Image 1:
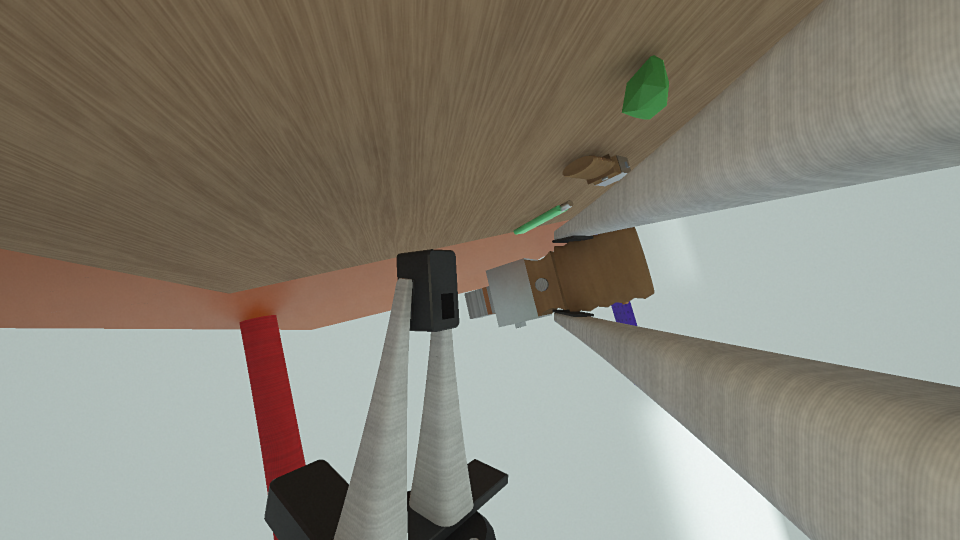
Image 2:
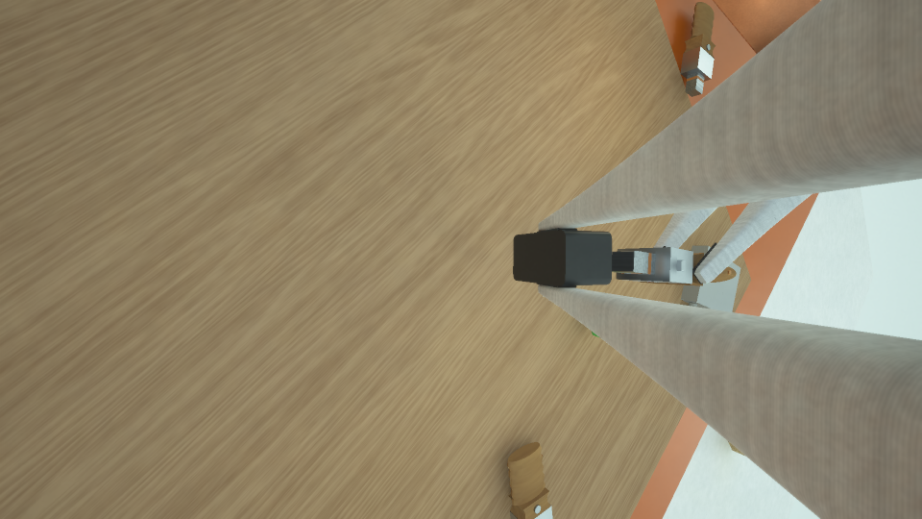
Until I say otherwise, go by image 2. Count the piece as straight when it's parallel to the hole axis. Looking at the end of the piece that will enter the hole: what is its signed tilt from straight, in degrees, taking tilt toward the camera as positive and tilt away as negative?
12°

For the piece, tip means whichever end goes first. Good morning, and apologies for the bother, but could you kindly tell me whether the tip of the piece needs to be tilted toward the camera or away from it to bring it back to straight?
Away

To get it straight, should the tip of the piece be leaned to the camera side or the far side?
Lean it 12° to the far side.

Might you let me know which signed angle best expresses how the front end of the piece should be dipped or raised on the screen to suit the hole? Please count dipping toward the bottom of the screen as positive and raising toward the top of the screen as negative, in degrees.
+5°

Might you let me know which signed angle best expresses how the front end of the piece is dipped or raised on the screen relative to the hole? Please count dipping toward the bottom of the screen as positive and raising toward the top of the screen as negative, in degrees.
-5°

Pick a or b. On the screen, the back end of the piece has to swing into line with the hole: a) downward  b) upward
b
